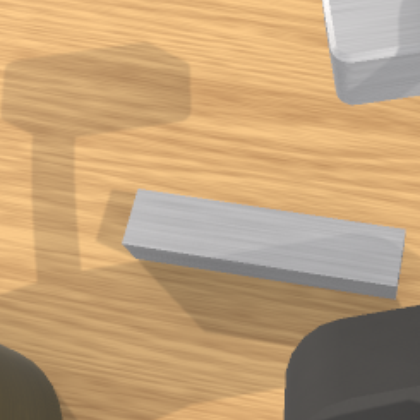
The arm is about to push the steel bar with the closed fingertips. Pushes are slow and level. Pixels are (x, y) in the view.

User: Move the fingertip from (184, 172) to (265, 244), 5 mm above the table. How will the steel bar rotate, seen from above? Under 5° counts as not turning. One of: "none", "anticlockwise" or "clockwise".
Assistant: anticlockwise
